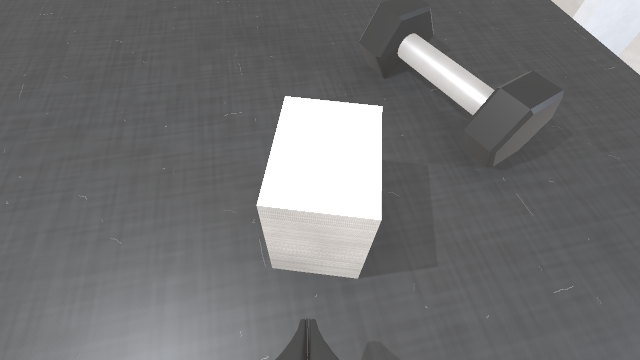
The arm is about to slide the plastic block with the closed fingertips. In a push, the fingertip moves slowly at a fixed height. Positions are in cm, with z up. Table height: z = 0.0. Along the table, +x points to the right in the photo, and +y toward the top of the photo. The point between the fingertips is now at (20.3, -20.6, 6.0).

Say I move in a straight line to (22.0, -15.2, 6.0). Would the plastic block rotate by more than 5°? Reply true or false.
true

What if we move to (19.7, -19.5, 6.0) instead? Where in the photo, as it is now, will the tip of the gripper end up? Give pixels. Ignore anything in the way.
(294, 307)

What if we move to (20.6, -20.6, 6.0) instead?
(314, 336)

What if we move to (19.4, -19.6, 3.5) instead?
(289, 322)

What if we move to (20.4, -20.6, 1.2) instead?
(308, 351)
